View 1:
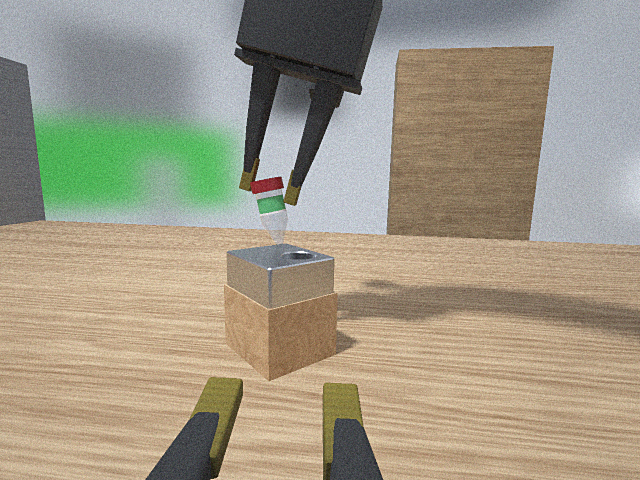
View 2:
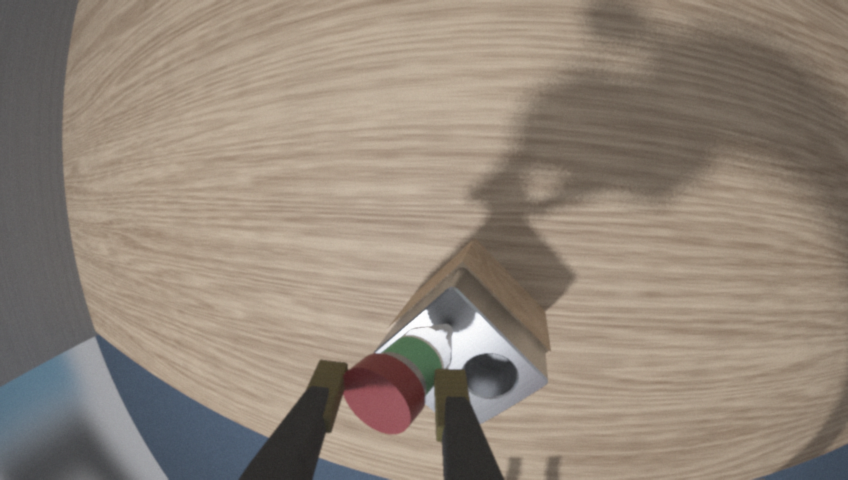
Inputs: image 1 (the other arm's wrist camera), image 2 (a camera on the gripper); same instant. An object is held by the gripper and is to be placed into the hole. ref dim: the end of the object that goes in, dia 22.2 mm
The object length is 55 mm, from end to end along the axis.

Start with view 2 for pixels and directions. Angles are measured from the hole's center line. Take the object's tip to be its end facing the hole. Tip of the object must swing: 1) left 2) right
1
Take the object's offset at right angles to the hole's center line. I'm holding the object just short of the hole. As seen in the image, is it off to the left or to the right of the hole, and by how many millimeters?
To the left, 24.6 mm
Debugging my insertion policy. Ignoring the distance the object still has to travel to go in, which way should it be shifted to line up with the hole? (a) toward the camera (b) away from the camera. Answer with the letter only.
b
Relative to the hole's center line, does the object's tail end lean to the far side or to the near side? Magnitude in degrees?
2 deg to the far side
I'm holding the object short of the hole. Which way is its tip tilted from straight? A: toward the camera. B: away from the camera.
A
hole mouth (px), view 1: [298, 255]
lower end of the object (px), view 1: [280, 244]
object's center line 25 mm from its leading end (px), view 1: [273, 215]
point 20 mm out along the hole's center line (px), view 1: [298, 229]
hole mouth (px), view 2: [489, 377]
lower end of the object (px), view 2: [447, 329]
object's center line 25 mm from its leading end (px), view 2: [419, 357]
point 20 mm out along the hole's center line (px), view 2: [484, 404]
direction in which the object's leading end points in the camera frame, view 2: [0.47, -0.21, 0.86]
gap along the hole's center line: 2.8 mm
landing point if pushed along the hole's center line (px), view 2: [448, 326]
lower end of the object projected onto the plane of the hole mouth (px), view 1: [280, 247]
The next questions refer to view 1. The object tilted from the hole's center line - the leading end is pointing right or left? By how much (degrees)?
12 deg right
